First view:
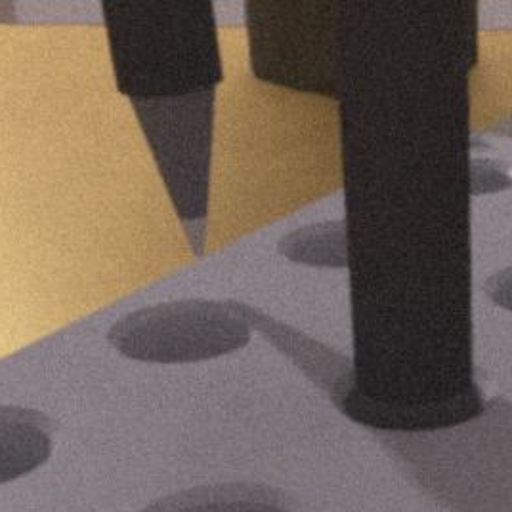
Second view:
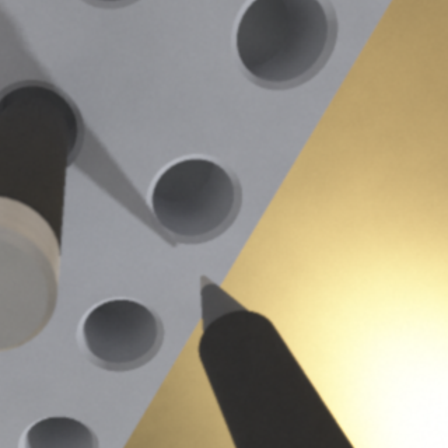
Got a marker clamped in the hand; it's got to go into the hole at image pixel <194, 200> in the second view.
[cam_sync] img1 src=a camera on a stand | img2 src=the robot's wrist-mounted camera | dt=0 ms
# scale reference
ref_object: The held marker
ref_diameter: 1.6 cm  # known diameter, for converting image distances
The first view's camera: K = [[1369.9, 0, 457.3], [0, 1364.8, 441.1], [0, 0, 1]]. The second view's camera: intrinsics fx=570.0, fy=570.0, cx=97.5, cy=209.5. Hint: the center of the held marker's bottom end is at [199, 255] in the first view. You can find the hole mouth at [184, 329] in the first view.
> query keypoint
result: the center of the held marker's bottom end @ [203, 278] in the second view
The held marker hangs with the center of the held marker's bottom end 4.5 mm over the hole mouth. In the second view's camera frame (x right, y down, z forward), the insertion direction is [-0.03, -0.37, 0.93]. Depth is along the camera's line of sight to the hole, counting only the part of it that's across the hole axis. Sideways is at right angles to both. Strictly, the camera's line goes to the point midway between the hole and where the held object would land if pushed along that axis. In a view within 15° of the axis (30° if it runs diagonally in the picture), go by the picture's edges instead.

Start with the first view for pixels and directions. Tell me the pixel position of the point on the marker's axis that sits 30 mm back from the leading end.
[168, 67]
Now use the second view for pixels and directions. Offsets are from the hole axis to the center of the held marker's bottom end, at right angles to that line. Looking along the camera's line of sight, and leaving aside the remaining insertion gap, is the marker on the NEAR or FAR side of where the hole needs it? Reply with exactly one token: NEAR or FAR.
FAR
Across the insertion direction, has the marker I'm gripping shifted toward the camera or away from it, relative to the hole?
It has shifted away from the camera.
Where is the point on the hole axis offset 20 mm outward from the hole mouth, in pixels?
[212, 235]
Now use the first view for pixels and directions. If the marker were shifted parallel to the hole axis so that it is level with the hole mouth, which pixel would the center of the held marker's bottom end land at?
[202, 281]
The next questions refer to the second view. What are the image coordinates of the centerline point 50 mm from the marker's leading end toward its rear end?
[280, 427]
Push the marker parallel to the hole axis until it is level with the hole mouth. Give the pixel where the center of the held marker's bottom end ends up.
[199, 269]
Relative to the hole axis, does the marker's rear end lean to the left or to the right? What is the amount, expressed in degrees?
right, 3°
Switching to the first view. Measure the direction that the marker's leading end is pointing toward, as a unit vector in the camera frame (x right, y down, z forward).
[0.06, 0.87, 0.49]
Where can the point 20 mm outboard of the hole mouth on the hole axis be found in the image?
[168, 202]
